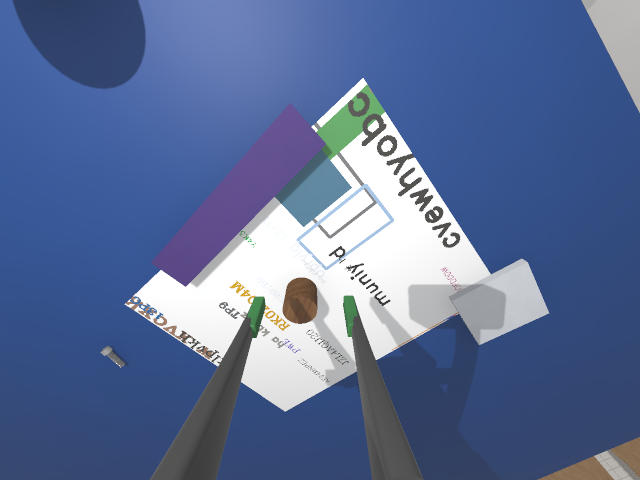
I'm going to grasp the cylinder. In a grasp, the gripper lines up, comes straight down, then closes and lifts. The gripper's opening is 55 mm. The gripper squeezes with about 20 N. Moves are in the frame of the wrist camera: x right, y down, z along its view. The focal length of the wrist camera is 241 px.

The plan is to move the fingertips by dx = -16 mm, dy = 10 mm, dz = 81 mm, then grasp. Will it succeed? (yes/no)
yes

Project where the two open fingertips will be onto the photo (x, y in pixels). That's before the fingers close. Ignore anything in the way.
(267, 291) and (320, 291)

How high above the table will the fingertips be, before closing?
9 mm

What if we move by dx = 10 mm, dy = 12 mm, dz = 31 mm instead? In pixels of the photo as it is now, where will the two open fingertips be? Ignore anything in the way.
(286, 306) and (351, 306)

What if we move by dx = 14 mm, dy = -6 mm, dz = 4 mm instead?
(285, 291) and (361, 290)

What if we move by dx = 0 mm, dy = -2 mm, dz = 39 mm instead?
(275, 288) and (338, 287)

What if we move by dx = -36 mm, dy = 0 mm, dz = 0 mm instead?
(214, 301) and (292, 301)

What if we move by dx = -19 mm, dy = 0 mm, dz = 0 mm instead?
(238, 301) and (316, 301)

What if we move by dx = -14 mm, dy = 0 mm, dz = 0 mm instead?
(245, 301) and (323, 301)

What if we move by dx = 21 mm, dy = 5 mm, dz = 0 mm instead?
(295, 308) and (373, 307)

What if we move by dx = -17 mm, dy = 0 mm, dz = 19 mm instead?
(249, 295) and (319, 294)
